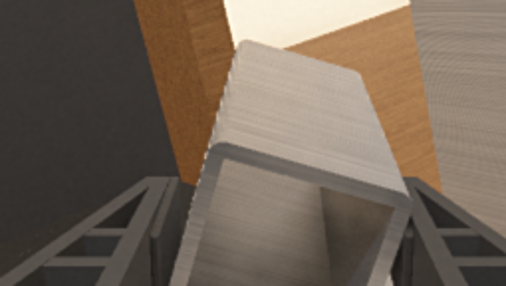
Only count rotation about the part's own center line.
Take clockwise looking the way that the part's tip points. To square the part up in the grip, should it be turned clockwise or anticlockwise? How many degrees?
Anticlockwise, 17°
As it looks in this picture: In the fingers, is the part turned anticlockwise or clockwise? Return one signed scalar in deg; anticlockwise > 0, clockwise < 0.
-17
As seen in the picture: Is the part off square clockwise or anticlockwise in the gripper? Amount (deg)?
Clockwise, 17°
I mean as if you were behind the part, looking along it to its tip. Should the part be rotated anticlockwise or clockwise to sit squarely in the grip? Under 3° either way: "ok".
Anticlockwise
